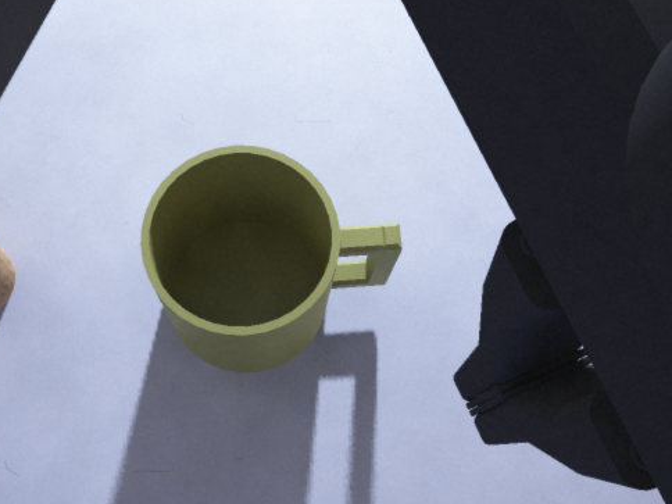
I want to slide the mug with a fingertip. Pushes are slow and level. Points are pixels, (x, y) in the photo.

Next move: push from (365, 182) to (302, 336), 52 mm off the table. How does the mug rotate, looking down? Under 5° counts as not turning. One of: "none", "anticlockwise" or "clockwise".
clockwise
